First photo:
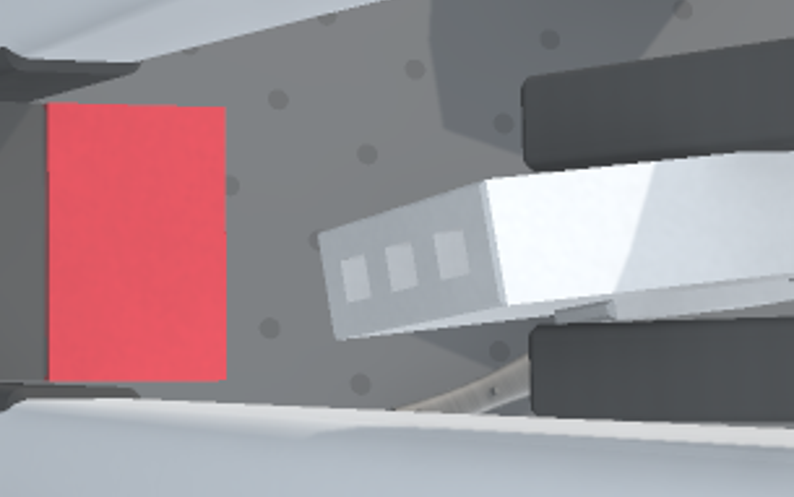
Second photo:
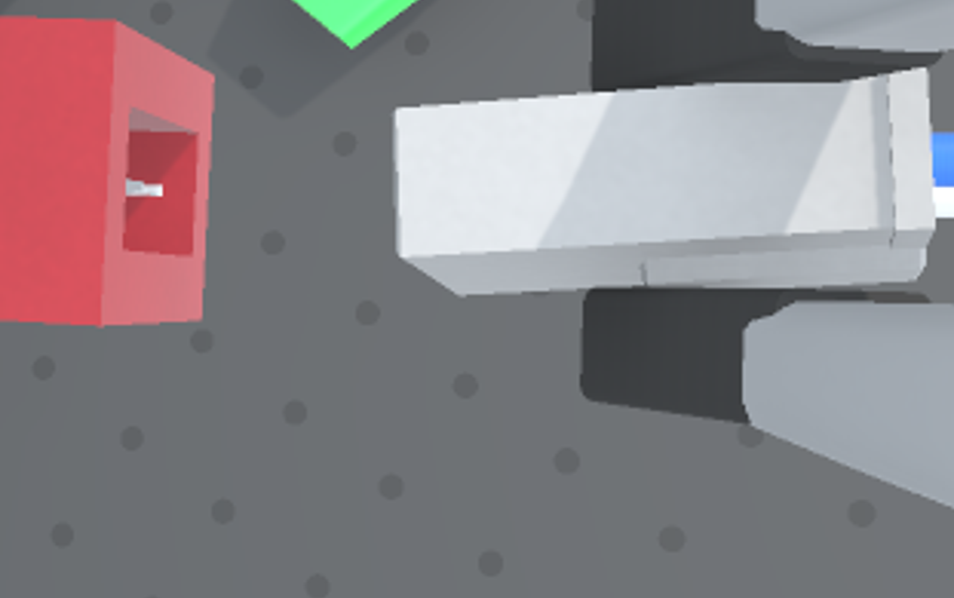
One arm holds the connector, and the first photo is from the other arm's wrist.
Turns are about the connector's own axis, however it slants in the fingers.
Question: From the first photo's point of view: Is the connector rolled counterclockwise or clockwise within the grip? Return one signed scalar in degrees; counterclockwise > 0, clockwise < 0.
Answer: 5

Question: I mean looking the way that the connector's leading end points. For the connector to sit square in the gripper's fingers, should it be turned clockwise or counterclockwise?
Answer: Counterclockwise

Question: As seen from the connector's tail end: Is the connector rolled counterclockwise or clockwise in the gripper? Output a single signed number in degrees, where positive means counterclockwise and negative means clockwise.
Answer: -5

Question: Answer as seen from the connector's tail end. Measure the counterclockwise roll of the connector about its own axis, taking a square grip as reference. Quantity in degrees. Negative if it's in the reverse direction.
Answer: -5
